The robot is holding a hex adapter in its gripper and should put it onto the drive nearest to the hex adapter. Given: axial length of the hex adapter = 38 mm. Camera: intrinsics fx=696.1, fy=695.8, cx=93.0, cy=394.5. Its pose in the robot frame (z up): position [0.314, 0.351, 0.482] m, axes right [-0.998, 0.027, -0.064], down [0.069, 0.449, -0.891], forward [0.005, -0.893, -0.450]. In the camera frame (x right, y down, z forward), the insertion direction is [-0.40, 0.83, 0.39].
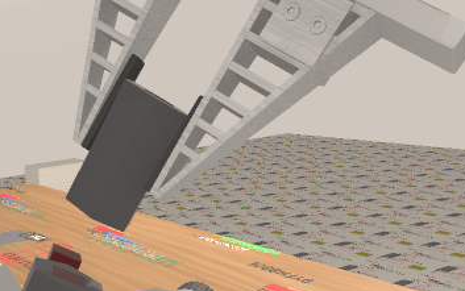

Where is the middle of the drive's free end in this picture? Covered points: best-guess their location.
[67, 252]
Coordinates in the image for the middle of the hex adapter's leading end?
[97, 212]
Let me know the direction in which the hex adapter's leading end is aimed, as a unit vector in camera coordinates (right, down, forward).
[-0.47, 0.78, 0.42]
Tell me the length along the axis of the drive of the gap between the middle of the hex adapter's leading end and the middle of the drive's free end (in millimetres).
14
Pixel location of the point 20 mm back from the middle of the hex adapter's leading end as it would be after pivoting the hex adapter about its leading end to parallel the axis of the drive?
[124, 151]
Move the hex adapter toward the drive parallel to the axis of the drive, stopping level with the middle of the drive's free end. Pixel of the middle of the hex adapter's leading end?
[79, 253]
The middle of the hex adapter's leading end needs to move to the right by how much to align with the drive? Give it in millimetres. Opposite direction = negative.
-4
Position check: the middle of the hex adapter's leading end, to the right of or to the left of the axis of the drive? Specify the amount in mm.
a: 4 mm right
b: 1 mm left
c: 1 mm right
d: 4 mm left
a
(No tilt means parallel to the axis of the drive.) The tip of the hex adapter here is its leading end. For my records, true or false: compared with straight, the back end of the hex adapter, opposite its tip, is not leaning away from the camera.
True
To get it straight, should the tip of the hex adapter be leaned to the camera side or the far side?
Lean it 2° to the camera side.
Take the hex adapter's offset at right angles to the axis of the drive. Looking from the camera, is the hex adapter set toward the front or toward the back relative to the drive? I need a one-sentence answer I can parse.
It is set toward the back.
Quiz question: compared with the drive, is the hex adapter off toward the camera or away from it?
Away from it
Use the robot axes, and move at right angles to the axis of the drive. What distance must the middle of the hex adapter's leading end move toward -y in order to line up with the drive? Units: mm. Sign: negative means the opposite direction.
-6
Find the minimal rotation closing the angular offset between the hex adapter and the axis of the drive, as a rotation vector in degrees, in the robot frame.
[2, 4, 1]
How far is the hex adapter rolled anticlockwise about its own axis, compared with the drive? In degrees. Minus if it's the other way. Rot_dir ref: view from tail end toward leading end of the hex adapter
-13
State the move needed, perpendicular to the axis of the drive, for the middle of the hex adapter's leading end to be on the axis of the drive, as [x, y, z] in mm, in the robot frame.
[3.8, 5.7, 2.1]
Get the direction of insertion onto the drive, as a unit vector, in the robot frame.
[0.46, 0.01, -0.89]
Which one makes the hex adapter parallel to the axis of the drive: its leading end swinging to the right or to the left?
right
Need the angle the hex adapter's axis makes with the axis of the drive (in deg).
5
